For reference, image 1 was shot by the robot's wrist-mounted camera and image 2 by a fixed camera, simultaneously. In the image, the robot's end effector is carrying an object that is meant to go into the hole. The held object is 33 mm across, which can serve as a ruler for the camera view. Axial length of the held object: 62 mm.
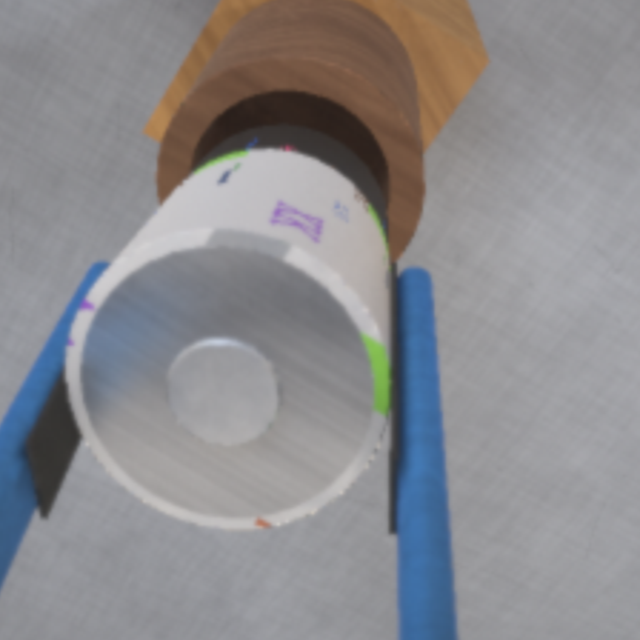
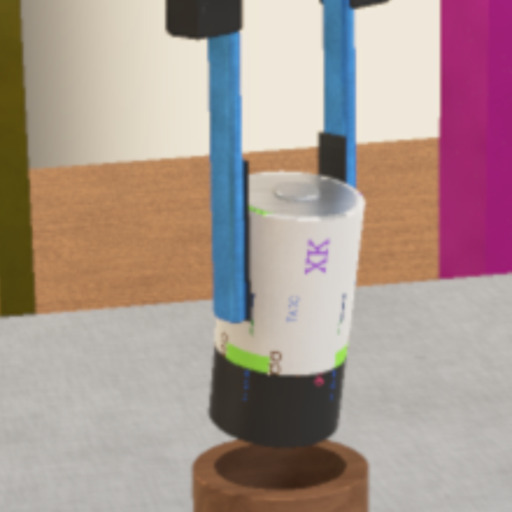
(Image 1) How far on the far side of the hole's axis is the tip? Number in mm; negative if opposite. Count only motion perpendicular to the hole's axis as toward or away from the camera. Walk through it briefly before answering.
Image 1: tip at (282,229), hole at (288,187)
Image 2: tip at (273,418), hole at (280,465)
Let g be the gap along the axis, d the offset away from image 1's camera, and s the offset to the right in image 1
s ≈ 0.6 mm
In image 1 it looks 6.5 mm out along the axis: 0.38 g + 0.92 d = 6.5
In image 2 it looks 11.9 mm out along the axis: 0.93 g + 0.31 d - 0.19 s = 11.9
Solving: g = 12.2 mm, d = 2.0 mm
Final answer: +2.0

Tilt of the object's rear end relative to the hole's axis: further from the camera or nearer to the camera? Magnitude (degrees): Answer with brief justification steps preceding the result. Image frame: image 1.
If it were straight, the object would be seen about 25° from end-on
It's seen about 16° from end-on
Its rear end leans 25 - 16 = 9° nearer to the camera, so its tip points further from the camera
Final answer: nearer, 9 degrees

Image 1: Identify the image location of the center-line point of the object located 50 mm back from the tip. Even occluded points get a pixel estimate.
(239,349)

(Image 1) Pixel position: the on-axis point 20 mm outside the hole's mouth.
(276,238)

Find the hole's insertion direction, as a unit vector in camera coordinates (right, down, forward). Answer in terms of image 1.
[0.02, -0.40, 0.92]

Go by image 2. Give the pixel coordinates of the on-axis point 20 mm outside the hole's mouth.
(278,391)

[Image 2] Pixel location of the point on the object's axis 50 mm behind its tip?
(291,236)

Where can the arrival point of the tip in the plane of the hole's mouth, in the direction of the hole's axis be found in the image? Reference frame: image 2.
(273,463)

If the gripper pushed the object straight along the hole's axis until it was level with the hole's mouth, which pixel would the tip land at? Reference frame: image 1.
(289,199)
